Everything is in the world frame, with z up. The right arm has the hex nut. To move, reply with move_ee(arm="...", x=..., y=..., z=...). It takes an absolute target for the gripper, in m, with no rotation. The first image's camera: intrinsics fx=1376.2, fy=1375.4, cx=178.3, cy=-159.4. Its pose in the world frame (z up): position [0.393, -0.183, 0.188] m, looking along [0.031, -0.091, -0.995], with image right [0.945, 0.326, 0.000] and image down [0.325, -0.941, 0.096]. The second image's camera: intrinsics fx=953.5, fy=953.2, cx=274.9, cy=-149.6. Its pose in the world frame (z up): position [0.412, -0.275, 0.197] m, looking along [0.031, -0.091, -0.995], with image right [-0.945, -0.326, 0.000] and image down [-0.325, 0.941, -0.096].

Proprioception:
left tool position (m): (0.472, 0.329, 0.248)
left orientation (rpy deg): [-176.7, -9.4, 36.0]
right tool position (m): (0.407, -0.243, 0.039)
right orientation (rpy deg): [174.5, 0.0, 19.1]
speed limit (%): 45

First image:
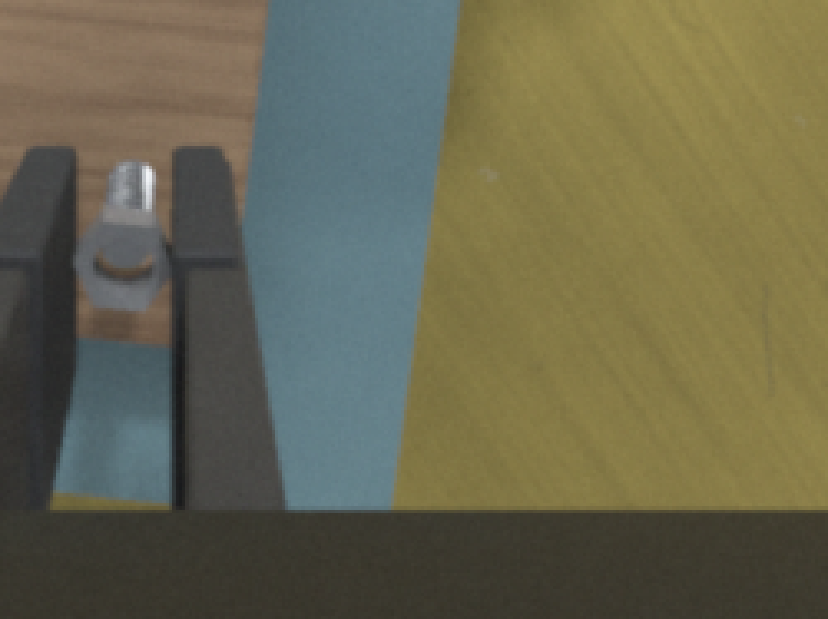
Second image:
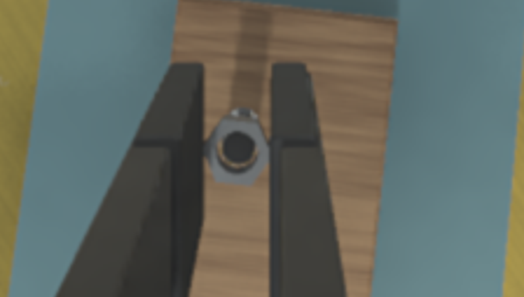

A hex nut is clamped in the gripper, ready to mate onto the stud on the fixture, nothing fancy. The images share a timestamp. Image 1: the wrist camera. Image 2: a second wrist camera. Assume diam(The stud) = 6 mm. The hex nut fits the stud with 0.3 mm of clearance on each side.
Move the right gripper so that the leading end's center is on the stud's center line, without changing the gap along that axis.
move_ee(arm="right", x=0.407, y=-0.243, z=0.039)
